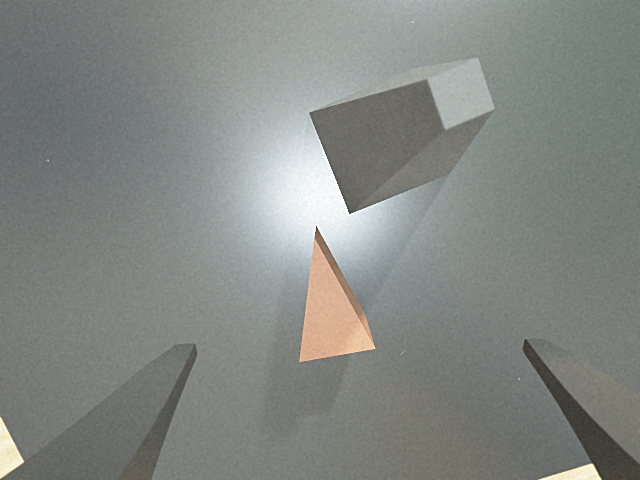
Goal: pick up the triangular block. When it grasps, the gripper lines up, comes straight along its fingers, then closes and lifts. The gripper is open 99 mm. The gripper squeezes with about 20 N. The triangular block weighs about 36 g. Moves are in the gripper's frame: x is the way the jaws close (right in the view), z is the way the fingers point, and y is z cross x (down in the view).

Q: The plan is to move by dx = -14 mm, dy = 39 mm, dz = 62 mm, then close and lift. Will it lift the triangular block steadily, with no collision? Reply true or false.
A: true

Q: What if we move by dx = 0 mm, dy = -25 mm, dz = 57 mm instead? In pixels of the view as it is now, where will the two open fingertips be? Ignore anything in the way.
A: [227, 208] and [469, 204]

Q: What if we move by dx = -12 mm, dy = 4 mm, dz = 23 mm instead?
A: [183, 315] and [457, 311]
